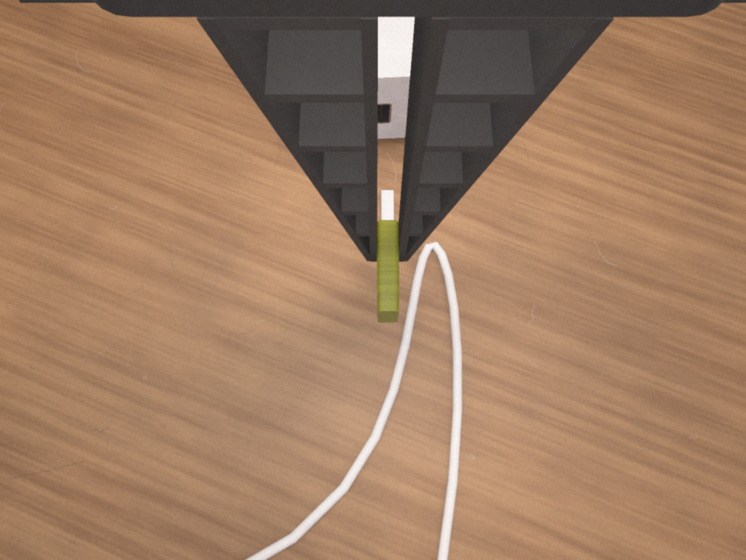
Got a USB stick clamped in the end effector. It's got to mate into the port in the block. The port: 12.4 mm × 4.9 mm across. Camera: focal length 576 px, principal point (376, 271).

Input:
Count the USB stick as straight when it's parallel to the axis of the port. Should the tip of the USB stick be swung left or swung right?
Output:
It should be swung left.
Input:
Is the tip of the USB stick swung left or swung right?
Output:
It's swung right.
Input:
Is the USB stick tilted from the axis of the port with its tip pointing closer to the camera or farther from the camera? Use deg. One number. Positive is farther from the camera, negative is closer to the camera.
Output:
0
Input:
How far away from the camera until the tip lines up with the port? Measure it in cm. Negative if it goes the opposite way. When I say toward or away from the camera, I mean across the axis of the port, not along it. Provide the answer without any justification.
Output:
1.67
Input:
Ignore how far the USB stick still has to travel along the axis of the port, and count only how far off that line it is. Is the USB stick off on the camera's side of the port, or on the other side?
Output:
the camera's side
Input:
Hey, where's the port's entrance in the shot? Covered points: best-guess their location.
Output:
(383, 113)
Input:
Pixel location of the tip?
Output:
(387, 197)
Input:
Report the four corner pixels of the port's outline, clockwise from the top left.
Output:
(377, 104), (389, 104), (388, 122), (376, 122)
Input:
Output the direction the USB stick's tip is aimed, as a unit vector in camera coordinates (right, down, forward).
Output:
[0.00, -0.95, 0.31]
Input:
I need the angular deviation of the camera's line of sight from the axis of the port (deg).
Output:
57
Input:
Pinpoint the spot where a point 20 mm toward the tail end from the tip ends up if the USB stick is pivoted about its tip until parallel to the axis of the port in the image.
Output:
(390, 251)
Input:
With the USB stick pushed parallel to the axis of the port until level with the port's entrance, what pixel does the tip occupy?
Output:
(379, 88)
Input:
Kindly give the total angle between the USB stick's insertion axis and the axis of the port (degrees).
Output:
3
